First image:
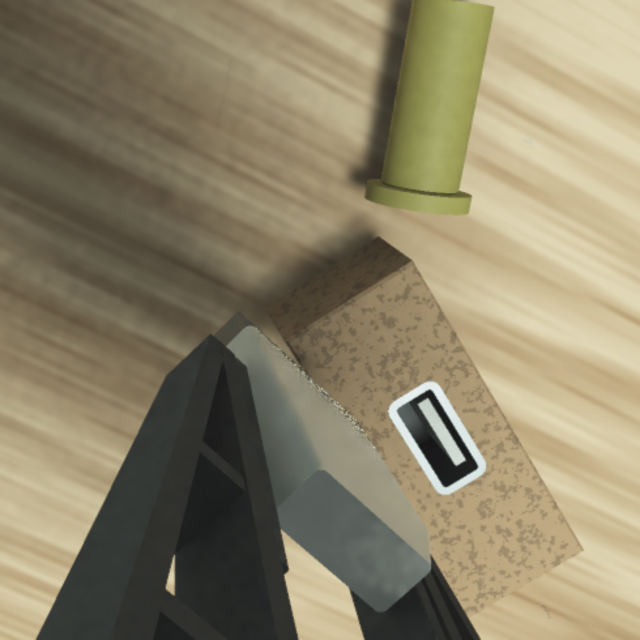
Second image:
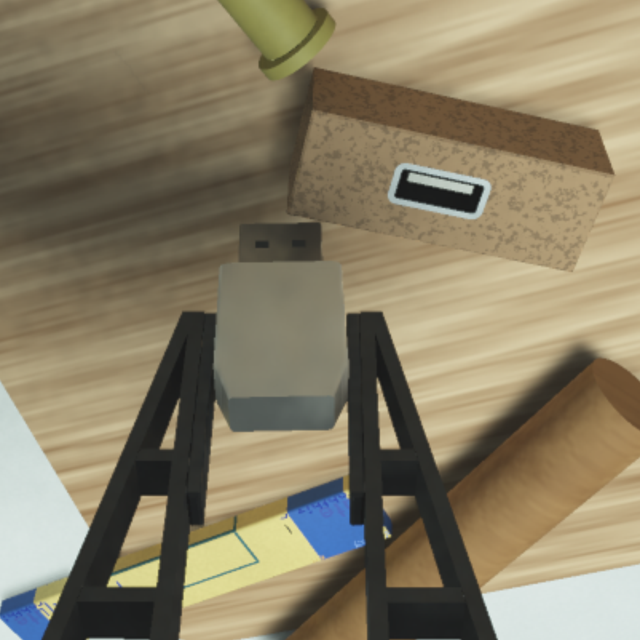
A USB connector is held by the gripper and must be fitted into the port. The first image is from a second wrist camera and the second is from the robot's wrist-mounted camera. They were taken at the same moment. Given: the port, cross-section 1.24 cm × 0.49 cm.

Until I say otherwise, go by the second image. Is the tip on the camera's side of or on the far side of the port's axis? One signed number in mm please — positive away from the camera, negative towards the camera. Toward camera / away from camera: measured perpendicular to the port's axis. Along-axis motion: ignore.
6.1
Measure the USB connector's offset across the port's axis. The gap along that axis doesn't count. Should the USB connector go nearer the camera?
Yes
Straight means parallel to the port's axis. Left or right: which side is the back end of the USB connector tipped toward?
Right
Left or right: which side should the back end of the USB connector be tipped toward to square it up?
Left
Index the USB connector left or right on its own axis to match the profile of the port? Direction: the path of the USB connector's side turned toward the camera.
Right
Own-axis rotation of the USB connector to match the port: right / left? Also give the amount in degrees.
13° right
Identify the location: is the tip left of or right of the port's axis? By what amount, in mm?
23.4 mm left
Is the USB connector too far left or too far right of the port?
left
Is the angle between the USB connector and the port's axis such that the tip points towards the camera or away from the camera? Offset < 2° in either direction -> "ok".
ok
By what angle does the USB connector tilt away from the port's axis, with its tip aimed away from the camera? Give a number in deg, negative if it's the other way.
-1
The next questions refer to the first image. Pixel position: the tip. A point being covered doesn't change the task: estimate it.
[260, 356]
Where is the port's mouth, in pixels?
[437, 438]
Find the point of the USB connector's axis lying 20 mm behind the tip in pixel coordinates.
[297, 431]
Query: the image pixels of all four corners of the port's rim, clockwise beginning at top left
[394, 409], [430, 387], [479, 467], [444, 489]
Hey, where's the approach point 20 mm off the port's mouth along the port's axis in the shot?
[505, 519]
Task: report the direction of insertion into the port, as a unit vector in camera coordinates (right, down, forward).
[-0.05, -0.25, 0.97]
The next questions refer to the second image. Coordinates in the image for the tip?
[280, 235]
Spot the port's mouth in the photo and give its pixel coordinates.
[439, 191]
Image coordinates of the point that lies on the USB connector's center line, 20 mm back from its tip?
[281, 316]
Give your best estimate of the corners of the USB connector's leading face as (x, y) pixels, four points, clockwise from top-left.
[239, 222], [321, 221], [321, 246], [241, 248]
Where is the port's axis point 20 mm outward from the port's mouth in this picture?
[449, 268]
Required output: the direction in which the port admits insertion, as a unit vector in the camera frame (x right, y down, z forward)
[0.01, -0.63, 0.78]
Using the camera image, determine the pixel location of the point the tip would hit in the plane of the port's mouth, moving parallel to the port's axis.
[280, 233]
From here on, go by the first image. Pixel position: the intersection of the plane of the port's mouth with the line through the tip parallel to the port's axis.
[260, 355]
